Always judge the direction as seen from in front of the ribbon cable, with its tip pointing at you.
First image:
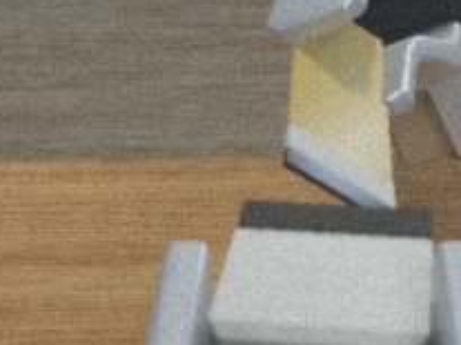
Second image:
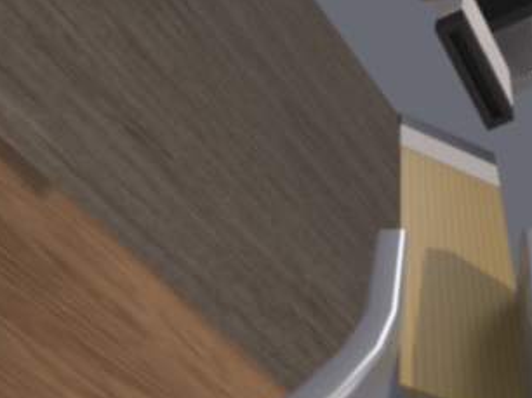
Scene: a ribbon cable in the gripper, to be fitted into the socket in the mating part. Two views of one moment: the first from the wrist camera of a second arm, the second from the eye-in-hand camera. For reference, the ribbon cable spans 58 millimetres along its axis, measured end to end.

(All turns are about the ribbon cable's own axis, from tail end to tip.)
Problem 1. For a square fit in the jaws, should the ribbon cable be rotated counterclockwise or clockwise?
Clockwise
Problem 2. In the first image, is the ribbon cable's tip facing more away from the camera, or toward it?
Toward
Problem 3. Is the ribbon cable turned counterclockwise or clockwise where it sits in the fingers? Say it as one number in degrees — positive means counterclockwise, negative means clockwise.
30
